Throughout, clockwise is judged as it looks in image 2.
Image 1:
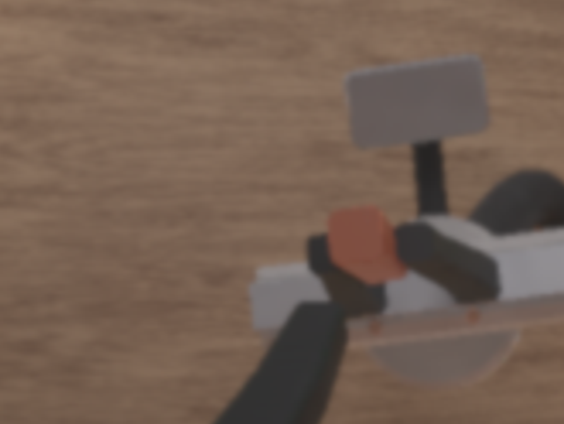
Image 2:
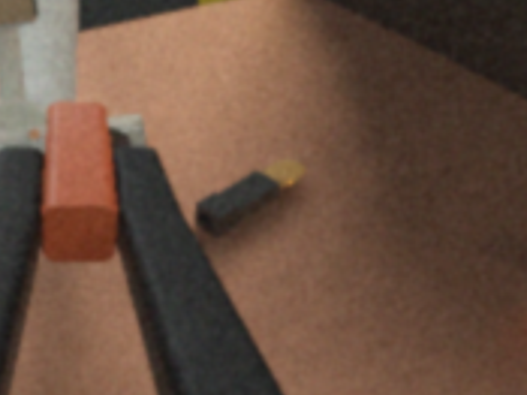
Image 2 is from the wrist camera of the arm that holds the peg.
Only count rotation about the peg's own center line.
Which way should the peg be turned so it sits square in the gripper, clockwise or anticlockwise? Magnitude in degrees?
0.5° anticlockwise
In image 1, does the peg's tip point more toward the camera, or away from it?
Toward
